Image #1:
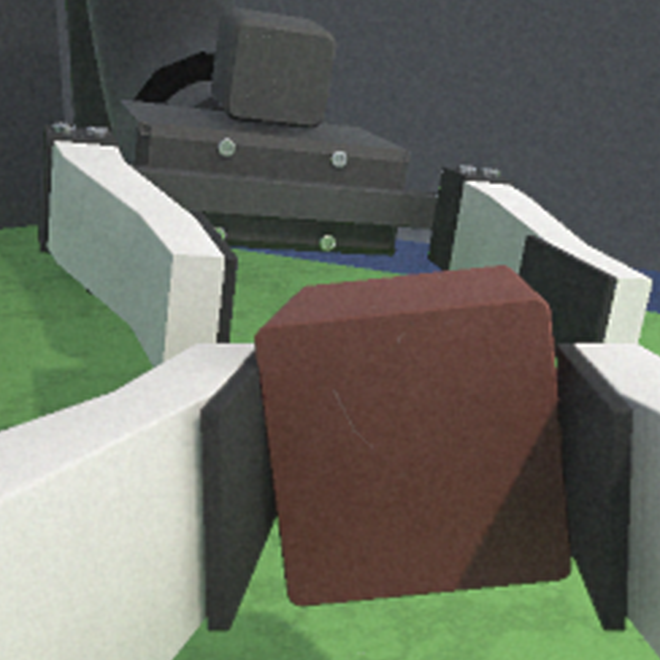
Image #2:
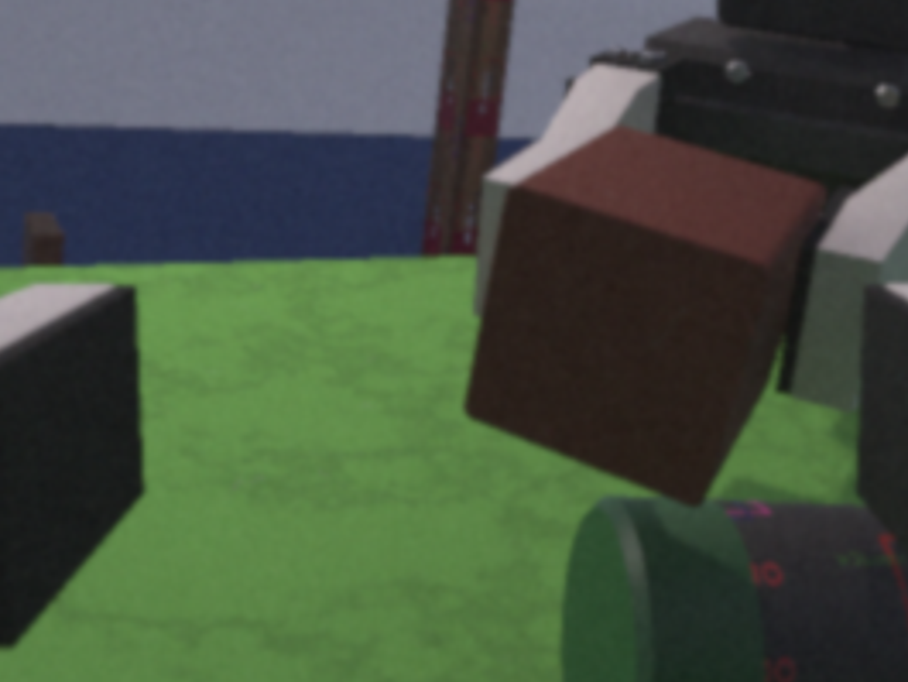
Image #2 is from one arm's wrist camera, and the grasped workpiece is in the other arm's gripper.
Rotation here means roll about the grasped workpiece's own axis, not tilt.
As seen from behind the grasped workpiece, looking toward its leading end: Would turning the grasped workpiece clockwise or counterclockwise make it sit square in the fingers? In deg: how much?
clockwise, 6°
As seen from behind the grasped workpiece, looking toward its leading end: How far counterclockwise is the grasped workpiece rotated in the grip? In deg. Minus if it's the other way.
+6
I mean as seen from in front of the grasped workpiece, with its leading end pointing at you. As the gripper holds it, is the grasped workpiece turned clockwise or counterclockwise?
clockwise
